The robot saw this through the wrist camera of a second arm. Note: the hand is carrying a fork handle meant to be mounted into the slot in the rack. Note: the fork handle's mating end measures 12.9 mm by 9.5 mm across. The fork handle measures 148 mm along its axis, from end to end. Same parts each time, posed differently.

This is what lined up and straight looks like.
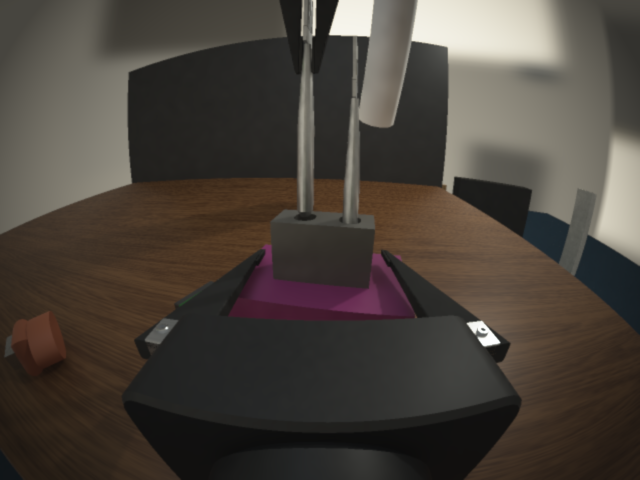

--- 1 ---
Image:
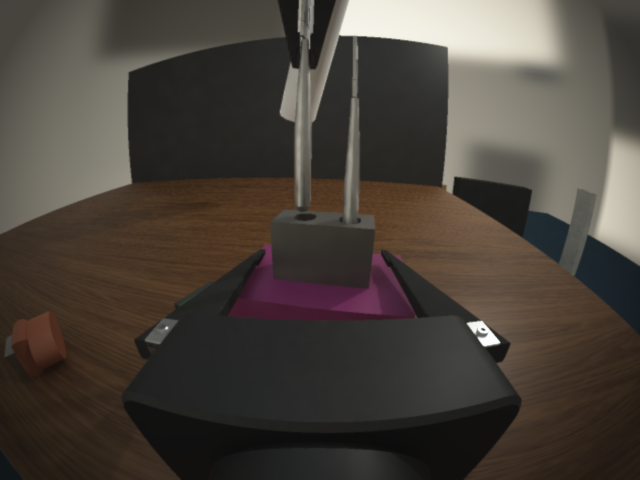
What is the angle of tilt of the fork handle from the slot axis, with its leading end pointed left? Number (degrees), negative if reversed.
0.0
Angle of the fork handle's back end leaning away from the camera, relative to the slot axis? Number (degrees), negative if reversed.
0.0
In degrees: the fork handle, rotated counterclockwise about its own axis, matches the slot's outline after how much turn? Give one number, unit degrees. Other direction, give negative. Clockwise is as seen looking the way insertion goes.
0.0
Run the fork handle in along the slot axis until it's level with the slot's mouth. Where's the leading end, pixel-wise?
(302, 216)
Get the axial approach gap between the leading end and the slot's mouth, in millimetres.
4 mm

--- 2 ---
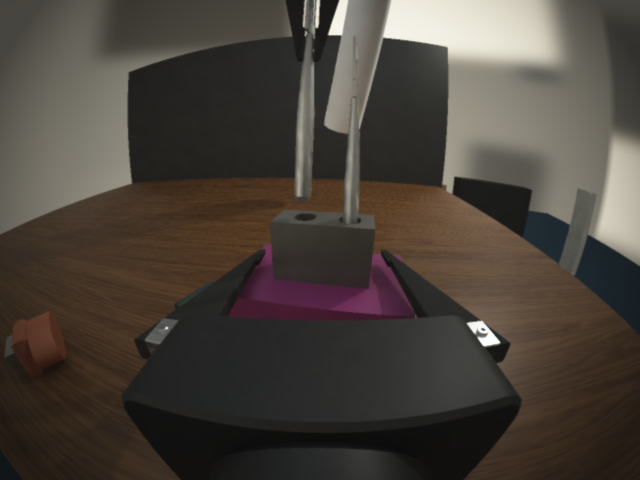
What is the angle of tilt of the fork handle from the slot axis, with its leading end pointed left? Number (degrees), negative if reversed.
1.5
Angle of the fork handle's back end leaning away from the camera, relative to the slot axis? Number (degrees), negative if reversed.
3.5
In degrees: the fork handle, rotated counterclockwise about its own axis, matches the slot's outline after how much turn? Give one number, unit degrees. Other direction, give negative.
3.4
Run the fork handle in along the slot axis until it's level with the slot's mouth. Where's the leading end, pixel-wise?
(302, 217)
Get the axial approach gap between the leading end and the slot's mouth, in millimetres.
11 mm

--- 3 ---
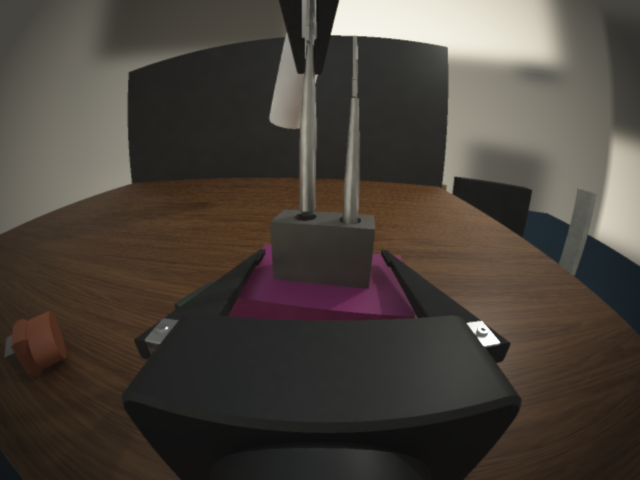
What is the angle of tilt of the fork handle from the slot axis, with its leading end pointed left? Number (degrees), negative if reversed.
0.1
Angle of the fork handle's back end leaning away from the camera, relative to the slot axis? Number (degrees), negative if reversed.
-0.1
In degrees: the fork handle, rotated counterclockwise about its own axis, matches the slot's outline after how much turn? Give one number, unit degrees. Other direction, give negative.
0.0
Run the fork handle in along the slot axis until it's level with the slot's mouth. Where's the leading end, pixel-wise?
(307, 216)
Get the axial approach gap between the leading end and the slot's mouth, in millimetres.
1 mm

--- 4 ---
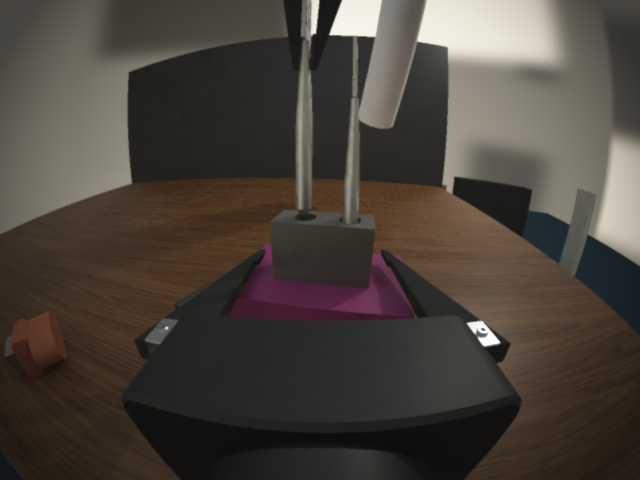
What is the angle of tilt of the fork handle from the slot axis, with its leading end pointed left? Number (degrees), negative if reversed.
0.0
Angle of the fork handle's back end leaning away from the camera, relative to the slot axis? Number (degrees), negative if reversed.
0.1
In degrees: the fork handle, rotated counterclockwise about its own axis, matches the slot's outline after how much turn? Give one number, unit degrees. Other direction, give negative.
0.0
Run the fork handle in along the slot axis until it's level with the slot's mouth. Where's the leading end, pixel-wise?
(303, 217)
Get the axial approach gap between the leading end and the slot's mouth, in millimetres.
3 mm

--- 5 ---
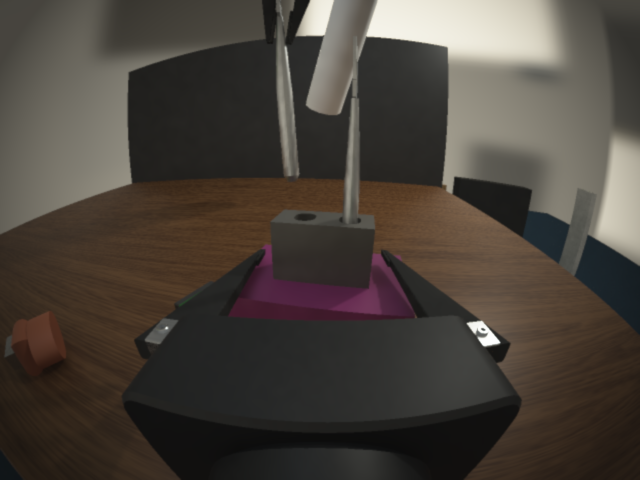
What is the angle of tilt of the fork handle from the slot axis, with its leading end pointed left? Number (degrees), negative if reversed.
-5.2
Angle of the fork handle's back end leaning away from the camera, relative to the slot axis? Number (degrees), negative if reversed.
1.1
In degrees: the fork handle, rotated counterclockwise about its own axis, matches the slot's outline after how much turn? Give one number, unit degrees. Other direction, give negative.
-12.8
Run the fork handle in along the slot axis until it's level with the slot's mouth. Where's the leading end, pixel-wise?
(292, 216)
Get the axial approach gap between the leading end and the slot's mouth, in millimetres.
23 mm

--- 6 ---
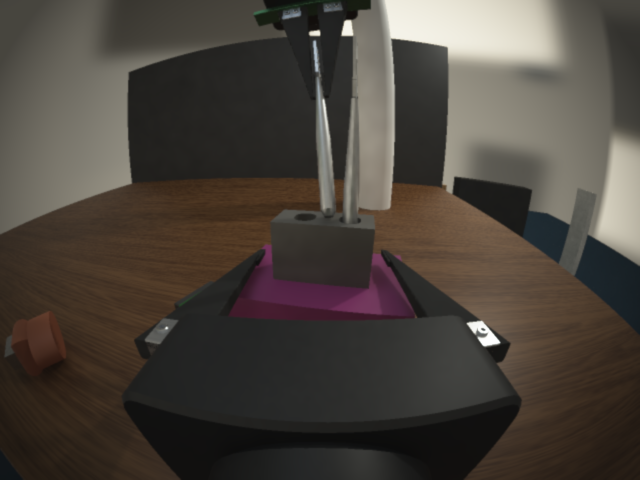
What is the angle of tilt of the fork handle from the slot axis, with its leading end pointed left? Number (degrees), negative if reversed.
-4.2
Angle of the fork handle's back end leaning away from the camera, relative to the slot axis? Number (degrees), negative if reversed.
28.1
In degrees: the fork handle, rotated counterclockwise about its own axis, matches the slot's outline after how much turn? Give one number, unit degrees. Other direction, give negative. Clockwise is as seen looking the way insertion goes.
-3.1
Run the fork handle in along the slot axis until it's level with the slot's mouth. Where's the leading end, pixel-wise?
(328, 219)
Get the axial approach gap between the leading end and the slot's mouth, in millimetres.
2 mm

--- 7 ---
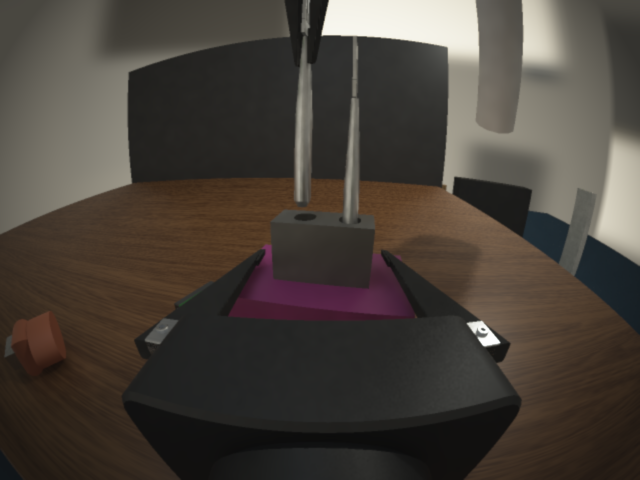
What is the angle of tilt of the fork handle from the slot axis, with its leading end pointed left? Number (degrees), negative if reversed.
0.5
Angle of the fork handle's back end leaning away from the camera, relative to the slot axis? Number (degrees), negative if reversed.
2.3
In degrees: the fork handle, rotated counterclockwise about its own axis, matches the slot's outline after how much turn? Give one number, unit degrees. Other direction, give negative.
1.9
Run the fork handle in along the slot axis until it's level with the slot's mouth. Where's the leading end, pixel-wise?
(302, 217)
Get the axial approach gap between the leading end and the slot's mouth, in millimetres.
8 mm
